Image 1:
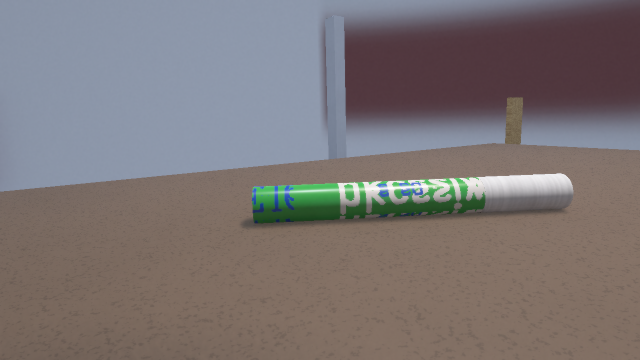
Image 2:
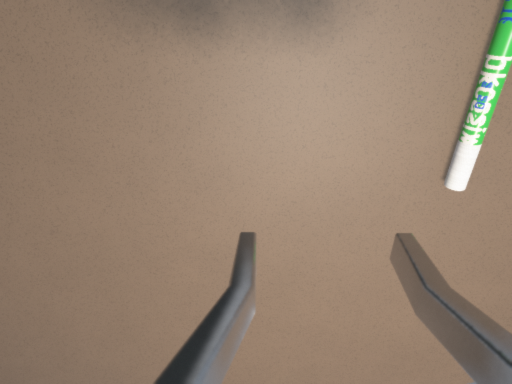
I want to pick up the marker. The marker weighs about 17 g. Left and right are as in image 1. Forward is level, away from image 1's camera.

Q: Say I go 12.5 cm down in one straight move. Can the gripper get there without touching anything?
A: Yes
